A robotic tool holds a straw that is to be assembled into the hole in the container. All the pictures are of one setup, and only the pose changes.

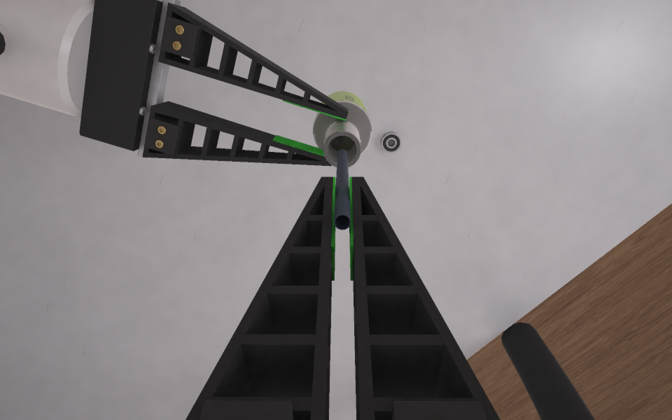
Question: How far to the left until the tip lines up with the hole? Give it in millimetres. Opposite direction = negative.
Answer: 0.0

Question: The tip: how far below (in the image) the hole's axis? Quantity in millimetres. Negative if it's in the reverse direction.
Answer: 0.0
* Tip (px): [342, 154]

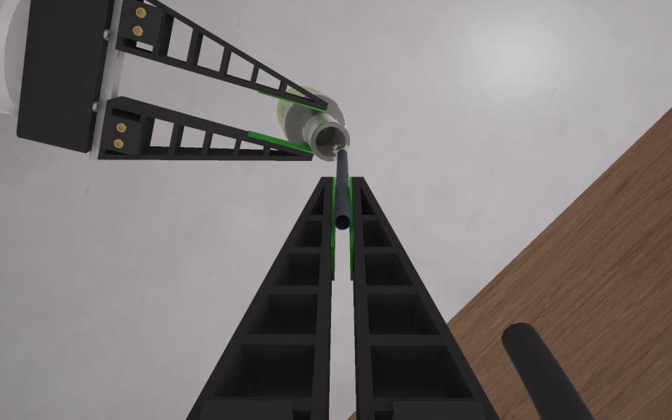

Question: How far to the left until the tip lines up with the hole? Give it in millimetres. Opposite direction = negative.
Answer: 5.6

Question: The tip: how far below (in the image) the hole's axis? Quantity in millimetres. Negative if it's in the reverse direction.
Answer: 6.1
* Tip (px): [342, 154]

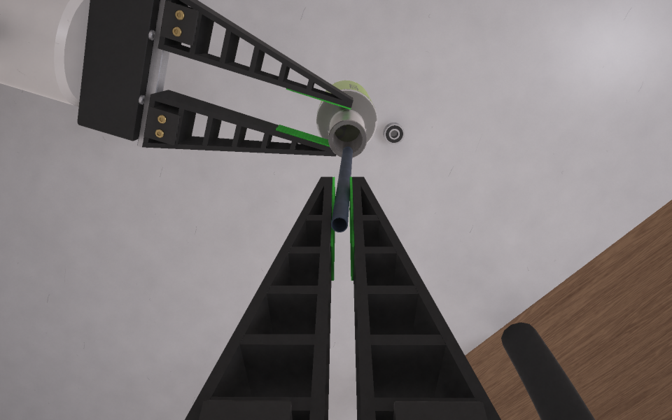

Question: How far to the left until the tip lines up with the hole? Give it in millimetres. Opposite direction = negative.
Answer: 0.0

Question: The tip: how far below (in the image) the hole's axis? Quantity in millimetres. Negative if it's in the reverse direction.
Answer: 4.7
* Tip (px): [347, 151]

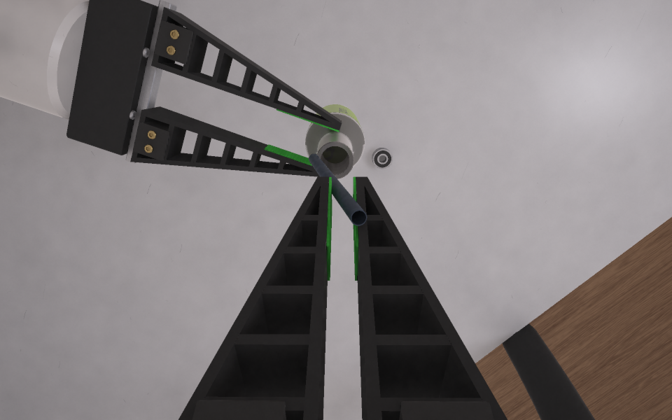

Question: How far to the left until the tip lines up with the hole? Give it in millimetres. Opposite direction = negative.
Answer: -10.4

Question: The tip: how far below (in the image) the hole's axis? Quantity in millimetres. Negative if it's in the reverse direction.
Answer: -2.3
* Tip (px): [313, 158]

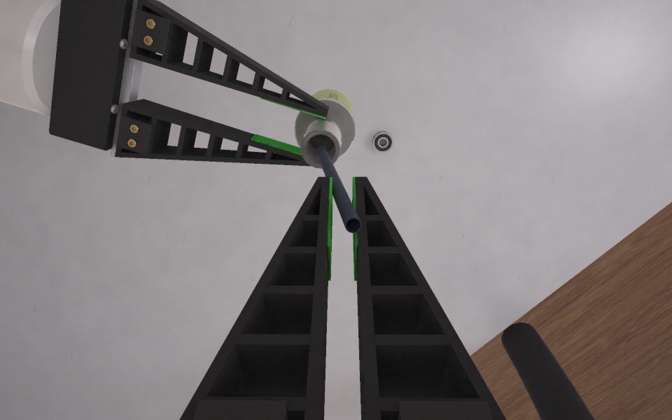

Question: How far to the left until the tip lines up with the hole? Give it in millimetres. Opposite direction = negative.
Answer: 0.2

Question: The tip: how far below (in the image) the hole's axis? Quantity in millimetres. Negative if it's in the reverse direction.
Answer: 0.3
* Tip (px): [320, 150]

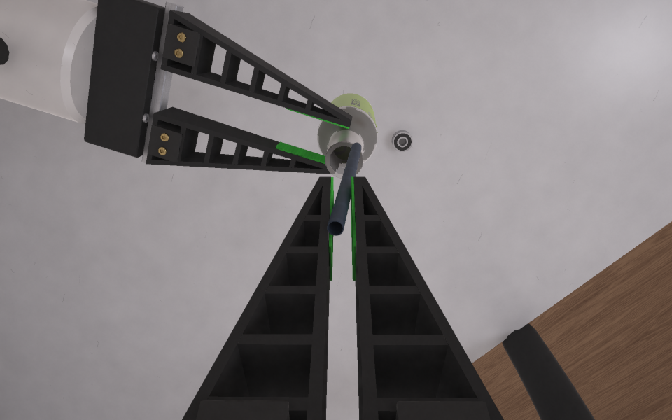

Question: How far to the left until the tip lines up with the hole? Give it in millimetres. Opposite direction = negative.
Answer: 6.2

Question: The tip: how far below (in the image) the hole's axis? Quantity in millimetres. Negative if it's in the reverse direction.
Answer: -7.8
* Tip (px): [356, 147]

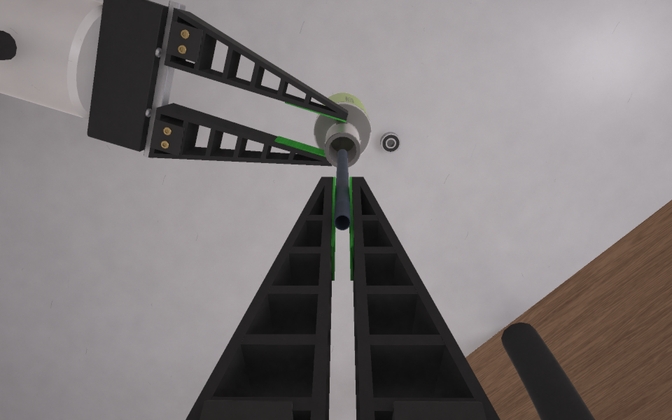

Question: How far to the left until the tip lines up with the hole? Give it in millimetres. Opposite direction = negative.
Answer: -0.1

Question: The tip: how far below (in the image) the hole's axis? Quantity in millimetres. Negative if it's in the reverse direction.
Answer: -1.9
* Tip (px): [342, 153]

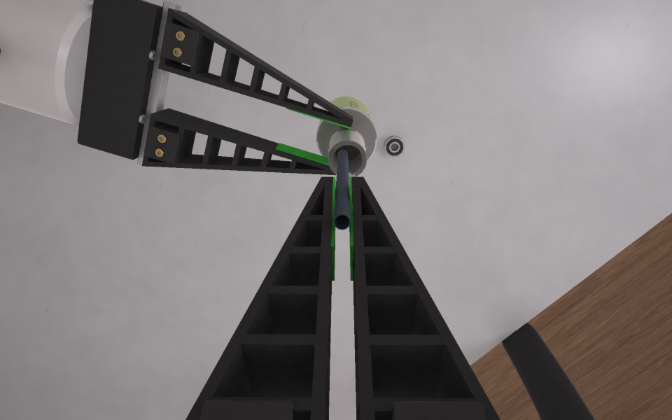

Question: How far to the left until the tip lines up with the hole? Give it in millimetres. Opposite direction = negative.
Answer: -2.4

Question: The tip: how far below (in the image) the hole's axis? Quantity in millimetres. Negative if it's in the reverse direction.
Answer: -3.1
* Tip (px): [342, 154]
